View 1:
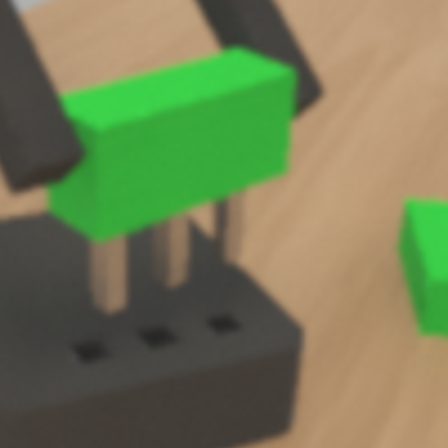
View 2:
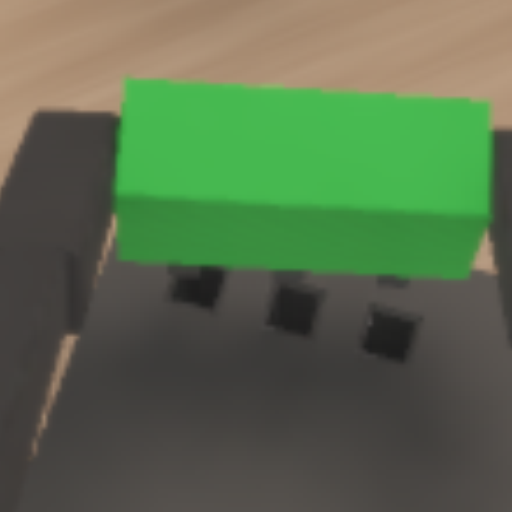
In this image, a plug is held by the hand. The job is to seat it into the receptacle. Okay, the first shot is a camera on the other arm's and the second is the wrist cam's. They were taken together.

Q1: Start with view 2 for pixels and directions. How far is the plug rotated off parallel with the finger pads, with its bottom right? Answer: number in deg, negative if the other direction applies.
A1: -3
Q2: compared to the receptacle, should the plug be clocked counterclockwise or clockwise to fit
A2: clockwise
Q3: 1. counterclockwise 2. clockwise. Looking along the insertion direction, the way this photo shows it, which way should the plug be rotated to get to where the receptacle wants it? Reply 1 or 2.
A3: 2
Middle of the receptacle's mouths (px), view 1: (159, 334)
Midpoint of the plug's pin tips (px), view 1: (170, 279)
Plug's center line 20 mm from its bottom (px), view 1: (172, 165)
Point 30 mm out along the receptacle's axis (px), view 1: (170, 167)
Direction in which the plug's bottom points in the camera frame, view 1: [-0.02, 0.90, 0.43]
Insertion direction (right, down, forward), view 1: [-0.06, 0.91, 0.42]
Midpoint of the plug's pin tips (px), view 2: (289, 267)
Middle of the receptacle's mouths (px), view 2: (293, 308)
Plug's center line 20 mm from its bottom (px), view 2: (299, 198)
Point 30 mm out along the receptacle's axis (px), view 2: (297, 207)
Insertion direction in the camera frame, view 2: [-0.05, 0.45, 0.89]
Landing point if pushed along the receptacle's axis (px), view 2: (288, 300)
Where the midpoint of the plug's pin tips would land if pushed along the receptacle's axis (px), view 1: (166, 335)
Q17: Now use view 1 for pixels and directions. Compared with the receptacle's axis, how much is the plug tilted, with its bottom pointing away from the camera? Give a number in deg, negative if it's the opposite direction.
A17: 1
